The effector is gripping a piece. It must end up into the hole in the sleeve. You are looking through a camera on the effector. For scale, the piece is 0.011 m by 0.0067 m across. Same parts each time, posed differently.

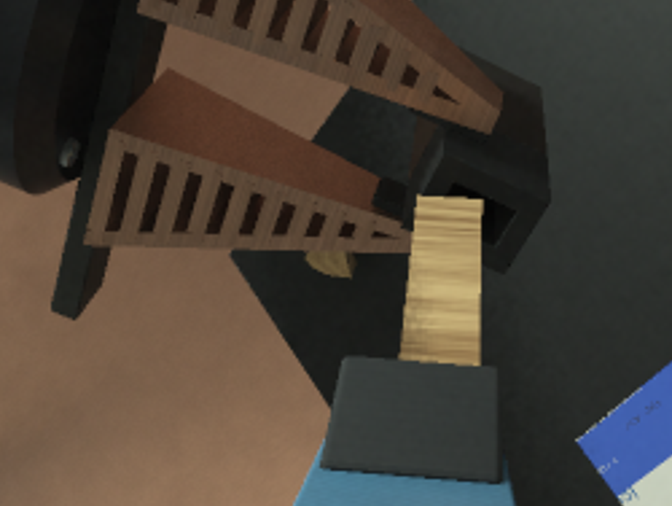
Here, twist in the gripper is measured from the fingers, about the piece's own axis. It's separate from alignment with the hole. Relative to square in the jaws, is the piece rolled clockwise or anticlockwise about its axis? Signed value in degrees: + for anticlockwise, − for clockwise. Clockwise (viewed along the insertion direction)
0
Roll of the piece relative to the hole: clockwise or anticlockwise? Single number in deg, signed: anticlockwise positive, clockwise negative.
23
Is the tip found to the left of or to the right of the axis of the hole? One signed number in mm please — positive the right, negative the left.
-4.6
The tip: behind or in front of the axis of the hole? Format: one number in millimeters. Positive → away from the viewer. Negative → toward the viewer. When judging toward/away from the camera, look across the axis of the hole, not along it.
-1.6
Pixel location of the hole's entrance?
[474, 215]

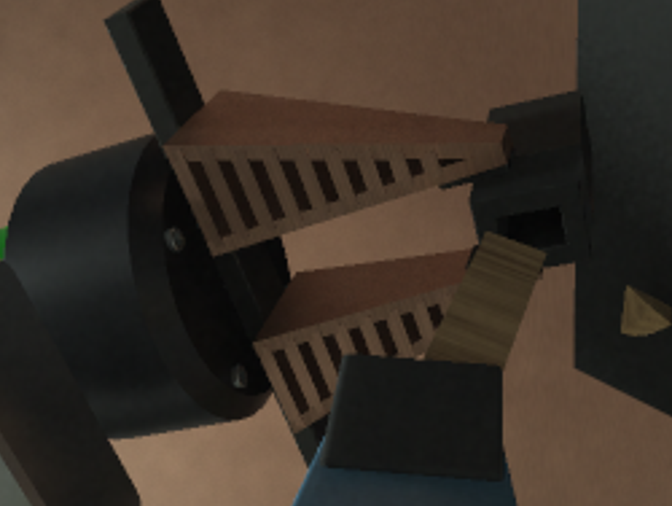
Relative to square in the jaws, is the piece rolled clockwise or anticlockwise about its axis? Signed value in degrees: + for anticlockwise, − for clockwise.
-13
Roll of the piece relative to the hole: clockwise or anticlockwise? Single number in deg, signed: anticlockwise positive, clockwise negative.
-30
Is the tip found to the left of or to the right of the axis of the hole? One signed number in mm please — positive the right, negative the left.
-3.2
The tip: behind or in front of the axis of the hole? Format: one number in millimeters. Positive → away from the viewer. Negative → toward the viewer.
-4.0
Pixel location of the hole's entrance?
[531, 231]

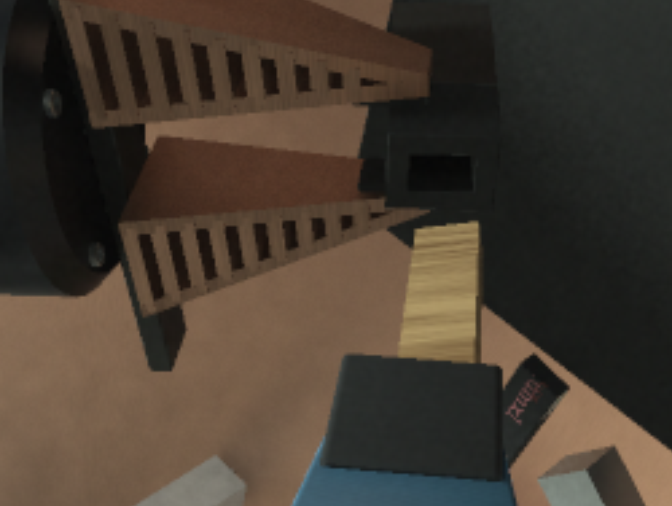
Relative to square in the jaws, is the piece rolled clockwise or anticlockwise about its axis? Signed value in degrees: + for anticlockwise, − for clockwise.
11
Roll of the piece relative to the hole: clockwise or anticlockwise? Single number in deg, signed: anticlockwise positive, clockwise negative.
11
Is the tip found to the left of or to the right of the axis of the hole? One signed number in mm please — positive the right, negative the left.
1.1
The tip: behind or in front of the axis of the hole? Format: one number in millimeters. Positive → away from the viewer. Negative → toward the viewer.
1.1
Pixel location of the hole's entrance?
[441, 174]

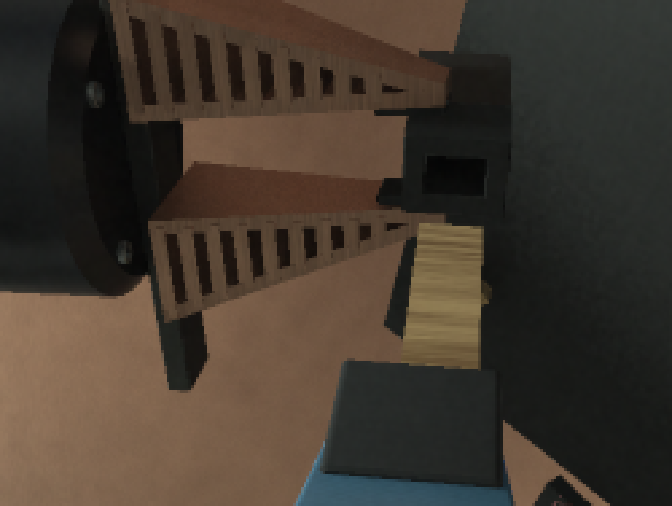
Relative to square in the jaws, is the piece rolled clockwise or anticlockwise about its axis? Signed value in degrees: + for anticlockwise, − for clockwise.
0
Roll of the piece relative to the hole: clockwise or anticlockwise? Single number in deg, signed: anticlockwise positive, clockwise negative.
0
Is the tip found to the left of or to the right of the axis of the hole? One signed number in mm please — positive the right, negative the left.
0.0
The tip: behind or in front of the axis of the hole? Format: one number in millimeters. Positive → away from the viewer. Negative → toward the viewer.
0.0
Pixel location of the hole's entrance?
[454, 177]

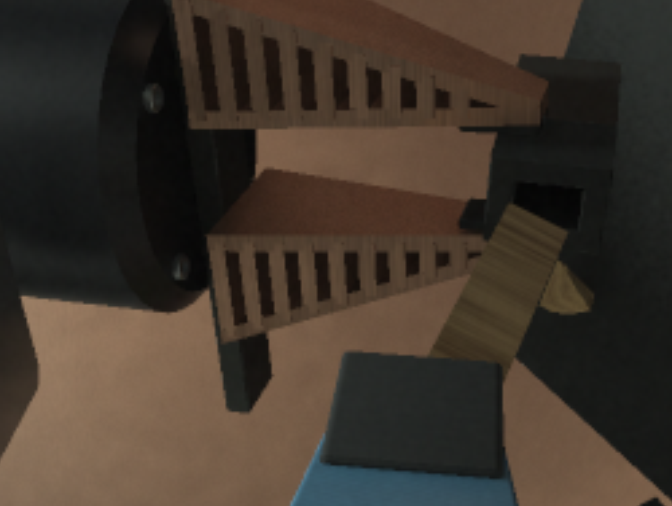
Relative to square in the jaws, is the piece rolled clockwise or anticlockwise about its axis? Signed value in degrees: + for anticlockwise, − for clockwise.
-19
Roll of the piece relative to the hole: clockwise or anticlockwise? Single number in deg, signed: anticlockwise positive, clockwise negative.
-19
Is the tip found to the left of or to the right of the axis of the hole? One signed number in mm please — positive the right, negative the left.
-1.7
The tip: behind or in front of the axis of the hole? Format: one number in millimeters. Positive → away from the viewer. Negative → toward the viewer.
1.6
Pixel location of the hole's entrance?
[545, 206]

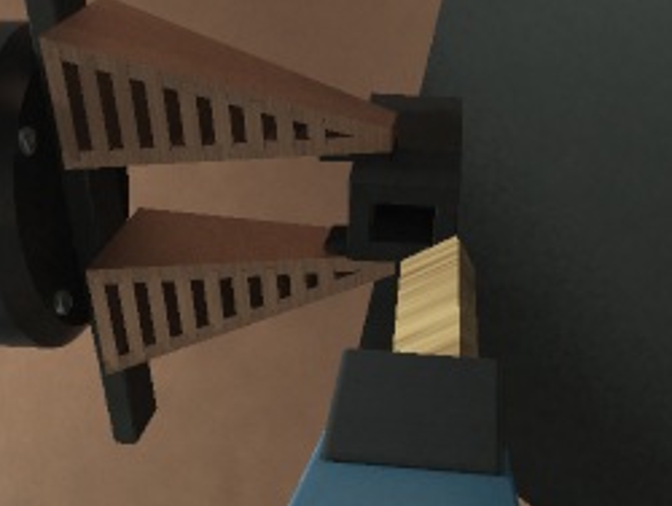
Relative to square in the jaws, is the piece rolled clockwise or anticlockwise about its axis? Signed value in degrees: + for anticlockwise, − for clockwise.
30
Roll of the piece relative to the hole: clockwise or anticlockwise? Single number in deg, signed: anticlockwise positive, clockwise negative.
30
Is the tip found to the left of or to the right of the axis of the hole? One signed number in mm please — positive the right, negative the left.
7.2
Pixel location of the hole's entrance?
[402, 224]

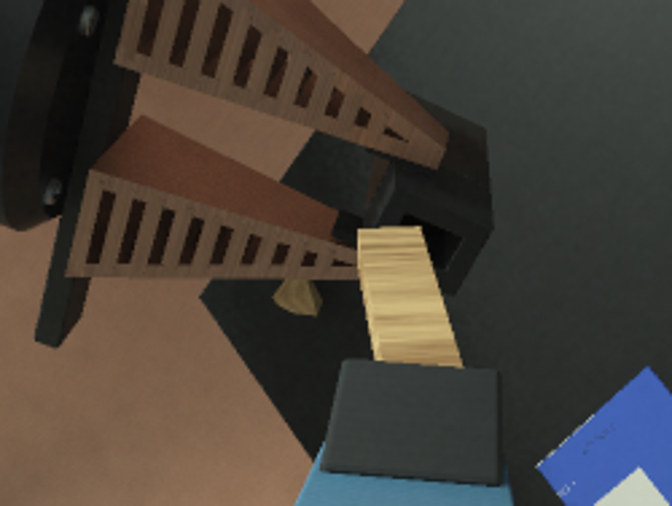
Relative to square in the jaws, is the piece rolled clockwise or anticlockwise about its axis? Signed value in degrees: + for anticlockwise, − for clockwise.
1
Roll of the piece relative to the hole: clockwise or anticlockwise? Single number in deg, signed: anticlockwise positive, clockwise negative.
24
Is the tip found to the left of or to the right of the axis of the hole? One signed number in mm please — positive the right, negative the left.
-6.7
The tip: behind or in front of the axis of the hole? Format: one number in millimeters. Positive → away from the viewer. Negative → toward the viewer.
-7.1
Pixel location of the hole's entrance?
[425, 242]

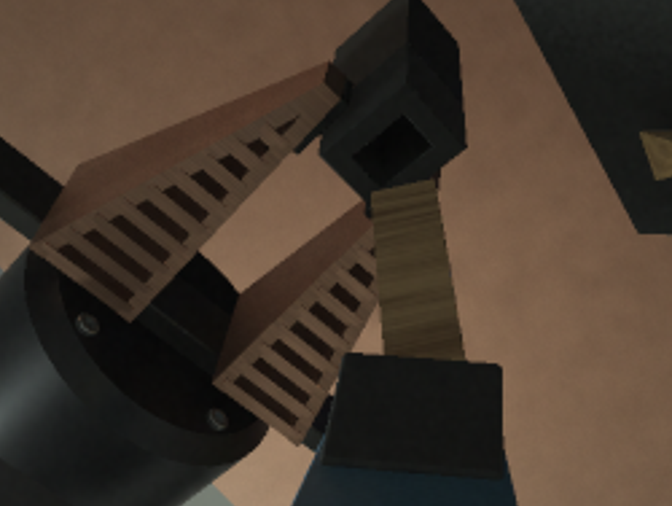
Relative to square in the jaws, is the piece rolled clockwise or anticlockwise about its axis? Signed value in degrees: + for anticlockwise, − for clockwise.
14
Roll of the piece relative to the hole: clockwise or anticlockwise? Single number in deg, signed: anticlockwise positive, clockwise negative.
-29
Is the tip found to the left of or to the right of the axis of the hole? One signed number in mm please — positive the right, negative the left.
2.7
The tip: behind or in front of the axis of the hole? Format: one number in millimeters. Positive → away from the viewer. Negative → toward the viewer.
3.6
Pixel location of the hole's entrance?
[392, 152]
